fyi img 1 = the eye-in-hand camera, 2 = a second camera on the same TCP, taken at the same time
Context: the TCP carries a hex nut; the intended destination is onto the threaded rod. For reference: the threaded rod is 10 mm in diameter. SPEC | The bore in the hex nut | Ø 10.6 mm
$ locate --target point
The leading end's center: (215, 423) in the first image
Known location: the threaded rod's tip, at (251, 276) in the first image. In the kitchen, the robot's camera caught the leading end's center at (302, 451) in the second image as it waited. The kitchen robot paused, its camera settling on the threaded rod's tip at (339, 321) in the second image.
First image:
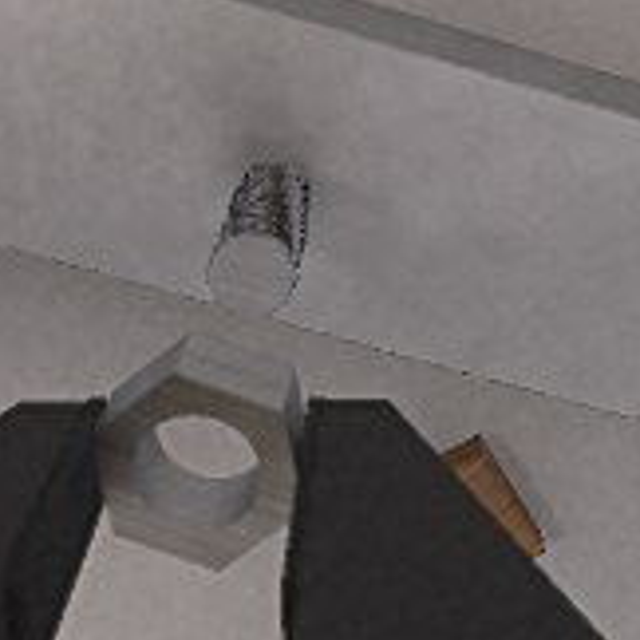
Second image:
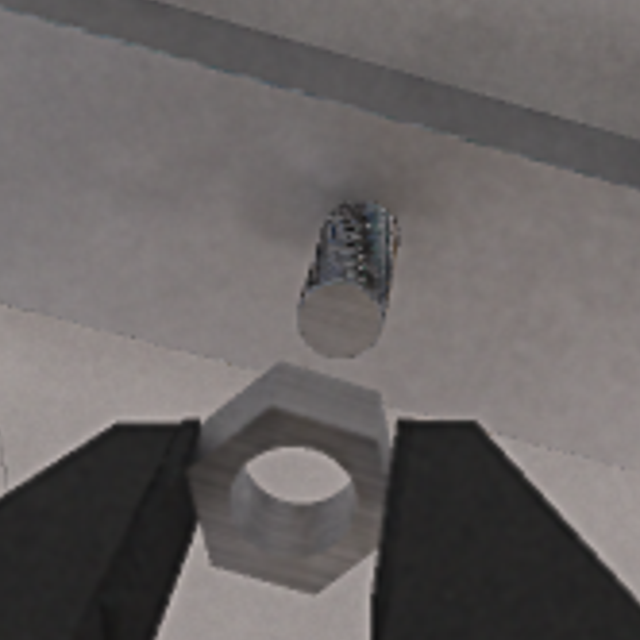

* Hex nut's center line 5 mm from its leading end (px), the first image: (204, 452)
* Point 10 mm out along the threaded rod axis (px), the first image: (240, 314)
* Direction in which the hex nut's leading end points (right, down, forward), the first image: [0.03, -0.26, 0.96]
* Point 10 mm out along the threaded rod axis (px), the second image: (329, 362)
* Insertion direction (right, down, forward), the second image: [-0.01, -0.30, 0.95]
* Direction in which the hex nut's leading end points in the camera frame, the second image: [-0.06, -0.29, 0.95]
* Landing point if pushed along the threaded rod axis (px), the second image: (338, 309)
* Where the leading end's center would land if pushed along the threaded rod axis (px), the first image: (252, 289)
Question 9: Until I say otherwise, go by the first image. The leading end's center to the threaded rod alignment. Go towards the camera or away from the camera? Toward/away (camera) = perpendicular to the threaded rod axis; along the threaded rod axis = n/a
Towards
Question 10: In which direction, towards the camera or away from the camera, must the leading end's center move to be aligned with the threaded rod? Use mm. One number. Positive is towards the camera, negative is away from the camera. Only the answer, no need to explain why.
1.4
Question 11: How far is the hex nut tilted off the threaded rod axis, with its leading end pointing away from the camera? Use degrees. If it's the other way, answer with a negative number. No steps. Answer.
-1
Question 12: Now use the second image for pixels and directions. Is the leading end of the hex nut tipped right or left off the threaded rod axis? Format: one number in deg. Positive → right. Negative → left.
-2
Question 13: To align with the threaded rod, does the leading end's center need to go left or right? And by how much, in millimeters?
Right, 0.5 mm
